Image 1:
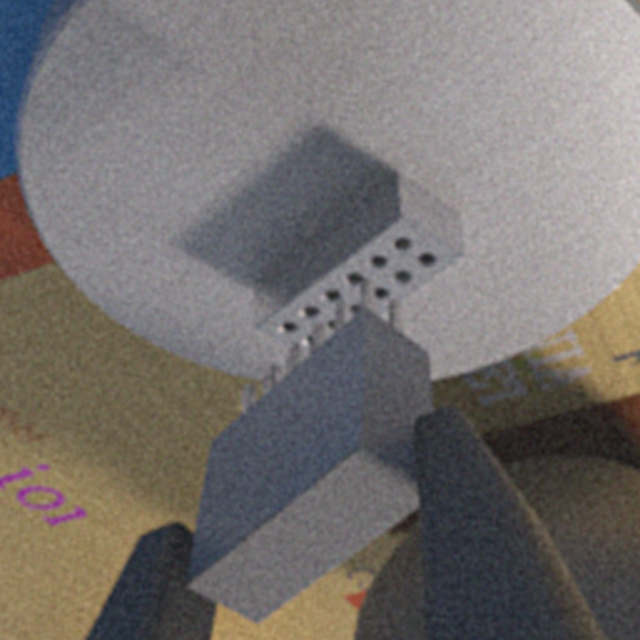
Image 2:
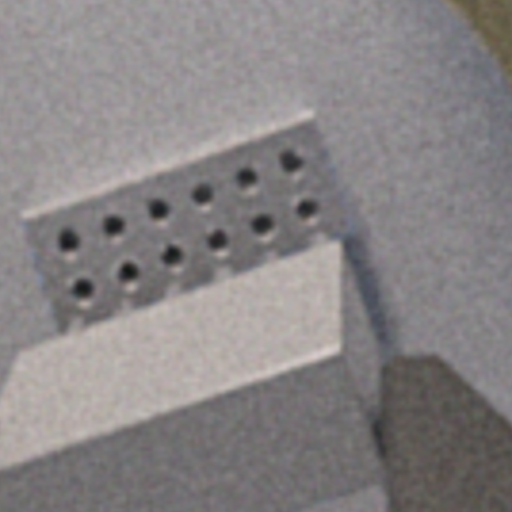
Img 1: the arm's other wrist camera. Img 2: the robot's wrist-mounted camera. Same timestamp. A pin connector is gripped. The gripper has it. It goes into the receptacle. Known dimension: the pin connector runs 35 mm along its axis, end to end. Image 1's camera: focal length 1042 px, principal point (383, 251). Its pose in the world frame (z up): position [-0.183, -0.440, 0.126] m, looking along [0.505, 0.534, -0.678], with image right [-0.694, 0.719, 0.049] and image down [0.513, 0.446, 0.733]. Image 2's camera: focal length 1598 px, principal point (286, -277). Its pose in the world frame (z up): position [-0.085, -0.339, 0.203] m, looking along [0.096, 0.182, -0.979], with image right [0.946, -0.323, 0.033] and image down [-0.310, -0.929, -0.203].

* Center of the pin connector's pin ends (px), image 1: (321, 347)
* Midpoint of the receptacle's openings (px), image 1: (355, 295)
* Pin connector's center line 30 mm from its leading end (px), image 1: (308, 511)
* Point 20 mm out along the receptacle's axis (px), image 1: (360, 404)
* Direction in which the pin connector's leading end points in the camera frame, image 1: [0.00, -0.56, 0.83]
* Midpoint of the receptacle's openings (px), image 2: (188, 225)
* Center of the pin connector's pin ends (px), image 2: (208, 308)
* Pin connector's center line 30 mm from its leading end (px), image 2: (179, 452)
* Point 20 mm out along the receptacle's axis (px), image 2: (182, 247)
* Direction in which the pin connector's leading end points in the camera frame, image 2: [0.03, -0.02, 1.00]
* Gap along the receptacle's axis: 13.5 mm
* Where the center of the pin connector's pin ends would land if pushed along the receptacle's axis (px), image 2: (210, 289)
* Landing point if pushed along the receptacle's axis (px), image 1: (320, 276)
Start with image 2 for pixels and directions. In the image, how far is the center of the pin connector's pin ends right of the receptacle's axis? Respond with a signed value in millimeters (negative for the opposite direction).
+2.5
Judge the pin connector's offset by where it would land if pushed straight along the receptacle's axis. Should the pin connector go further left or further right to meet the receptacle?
left
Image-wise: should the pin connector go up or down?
Up
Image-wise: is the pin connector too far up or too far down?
Too far down
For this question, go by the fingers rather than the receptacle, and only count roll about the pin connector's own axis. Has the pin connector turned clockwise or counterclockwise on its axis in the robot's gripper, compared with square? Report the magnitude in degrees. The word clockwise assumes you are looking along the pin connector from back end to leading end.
Counterclockwise, 17.5°
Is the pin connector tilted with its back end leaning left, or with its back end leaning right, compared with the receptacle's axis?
Left
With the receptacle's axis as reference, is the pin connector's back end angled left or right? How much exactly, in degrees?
Left, 3.5°
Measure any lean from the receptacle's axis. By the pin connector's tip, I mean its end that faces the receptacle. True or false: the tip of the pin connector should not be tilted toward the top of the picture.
True
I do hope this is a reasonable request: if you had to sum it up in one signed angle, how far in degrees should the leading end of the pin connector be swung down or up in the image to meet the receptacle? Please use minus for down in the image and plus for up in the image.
-12.8°
